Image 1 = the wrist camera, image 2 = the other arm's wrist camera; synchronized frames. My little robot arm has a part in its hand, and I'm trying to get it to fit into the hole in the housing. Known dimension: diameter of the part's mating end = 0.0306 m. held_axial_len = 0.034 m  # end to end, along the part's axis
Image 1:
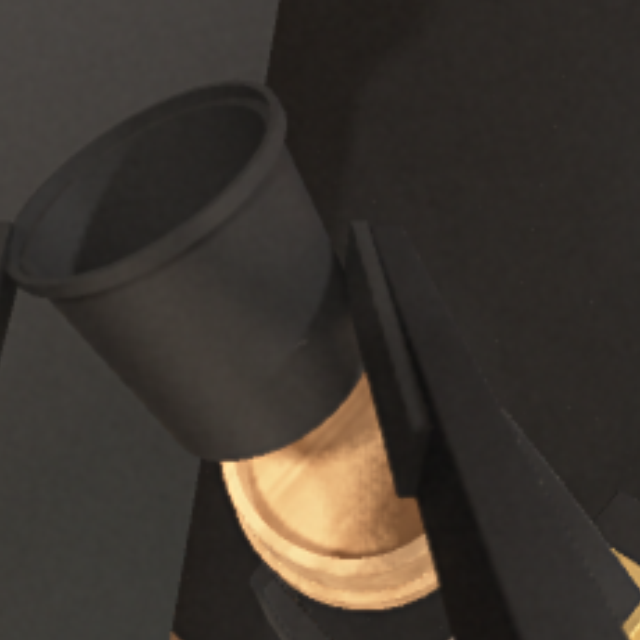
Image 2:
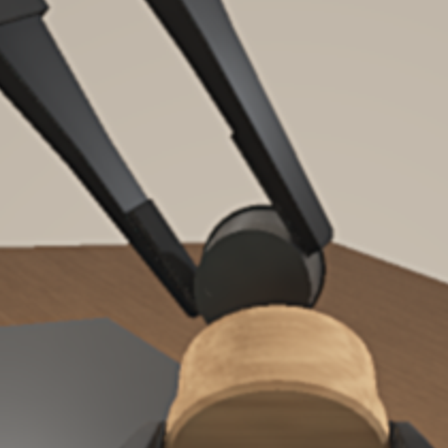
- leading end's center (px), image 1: (265, 370)
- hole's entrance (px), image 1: (345, 439)
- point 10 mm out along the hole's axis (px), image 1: (339, 419)
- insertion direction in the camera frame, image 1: [0.25, 0.51, 0.82]
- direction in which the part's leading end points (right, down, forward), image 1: [0.49, 0.74, 0.46]
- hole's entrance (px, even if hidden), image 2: (277, 379)
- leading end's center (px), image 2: (252, 290)
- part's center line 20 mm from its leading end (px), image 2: (259, 277)
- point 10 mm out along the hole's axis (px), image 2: (277, 349)
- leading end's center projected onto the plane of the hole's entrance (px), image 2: (249, 391)
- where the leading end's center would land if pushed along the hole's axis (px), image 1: (302, 453)

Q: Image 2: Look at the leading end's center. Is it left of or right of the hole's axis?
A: left

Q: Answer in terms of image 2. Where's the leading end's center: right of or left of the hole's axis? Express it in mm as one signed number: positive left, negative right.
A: +6.3

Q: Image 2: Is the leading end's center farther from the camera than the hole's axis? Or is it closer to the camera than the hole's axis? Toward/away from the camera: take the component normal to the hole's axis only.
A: farther

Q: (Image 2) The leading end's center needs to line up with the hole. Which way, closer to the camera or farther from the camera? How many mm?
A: 4.0 mm closer

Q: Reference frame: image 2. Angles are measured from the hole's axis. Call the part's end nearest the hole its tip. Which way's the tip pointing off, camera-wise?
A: Toward the camera.

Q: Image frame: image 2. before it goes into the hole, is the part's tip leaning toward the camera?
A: yes

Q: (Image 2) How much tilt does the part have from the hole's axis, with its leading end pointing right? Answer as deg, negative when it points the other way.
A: -5

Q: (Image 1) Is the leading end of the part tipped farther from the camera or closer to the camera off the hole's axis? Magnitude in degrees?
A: 27° closer

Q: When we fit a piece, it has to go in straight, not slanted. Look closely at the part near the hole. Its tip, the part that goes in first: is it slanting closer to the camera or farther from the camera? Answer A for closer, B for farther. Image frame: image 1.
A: A

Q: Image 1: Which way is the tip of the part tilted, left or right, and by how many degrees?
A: Right, 9 degrees
